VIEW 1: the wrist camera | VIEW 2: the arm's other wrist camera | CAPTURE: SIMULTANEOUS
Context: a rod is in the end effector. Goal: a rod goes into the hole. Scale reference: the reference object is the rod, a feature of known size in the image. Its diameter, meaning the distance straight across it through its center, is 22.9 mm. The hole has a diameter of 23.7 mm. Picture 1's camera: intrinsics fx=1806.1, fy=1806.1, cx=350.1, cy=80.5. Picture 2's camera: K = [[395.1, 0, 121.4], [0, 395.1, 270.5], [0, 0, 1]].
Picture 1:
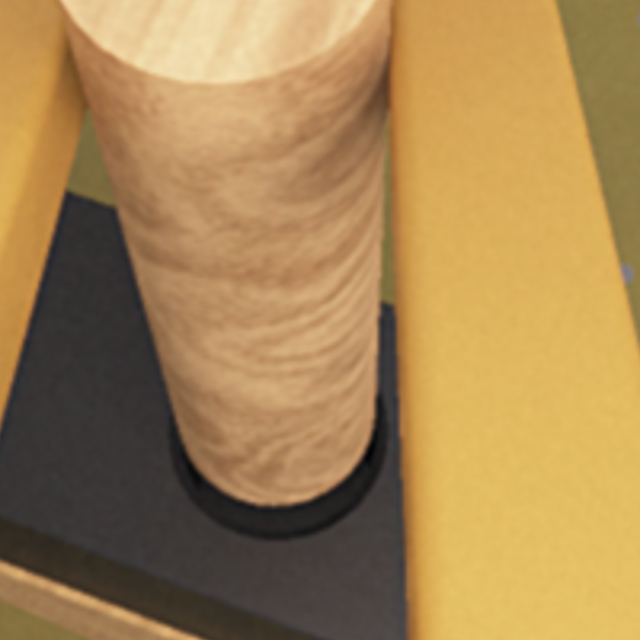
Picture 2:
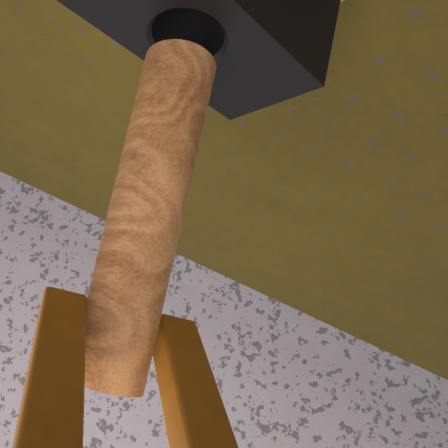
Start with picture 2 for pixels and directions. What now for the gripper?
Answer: It's lined up and straight, so guide it straight in.
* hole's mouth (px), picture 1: [278, 430]
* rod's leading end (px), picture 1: [276, 407]
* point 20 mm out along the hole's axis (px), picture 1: [272, 377]
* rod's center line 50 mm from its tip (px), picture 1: [256, 240]
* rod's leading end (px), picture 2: [180, 64]
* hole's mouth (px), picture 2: [186, 40]
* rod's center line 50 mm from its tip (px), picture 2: [145, 213]
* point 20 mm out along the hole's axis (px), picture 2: [172, 97]
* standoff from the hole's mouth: 0.84 cm
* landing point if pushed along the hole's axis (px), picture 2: [185, 40]
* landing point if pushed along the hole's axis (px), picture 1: [278, 428]
